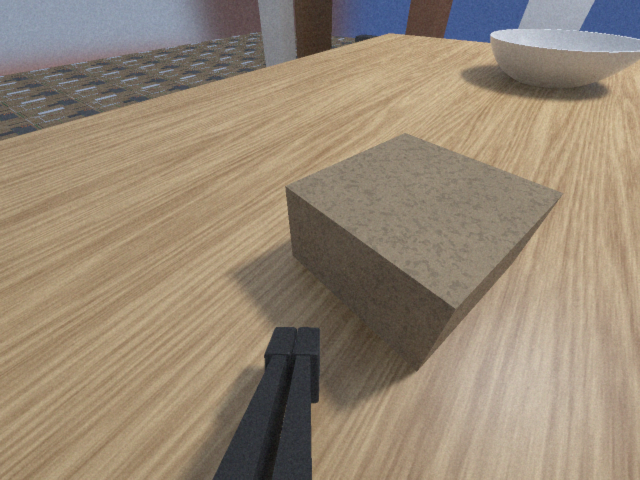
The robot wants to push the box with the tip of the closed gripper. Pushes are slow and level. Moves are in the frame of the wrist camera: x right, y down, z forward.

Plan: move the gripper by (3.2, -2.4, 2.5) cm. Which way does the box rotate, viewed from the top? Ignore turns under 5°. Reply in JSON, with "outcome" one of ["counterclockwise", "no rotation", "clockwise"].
{"outcome": "no rotation"}
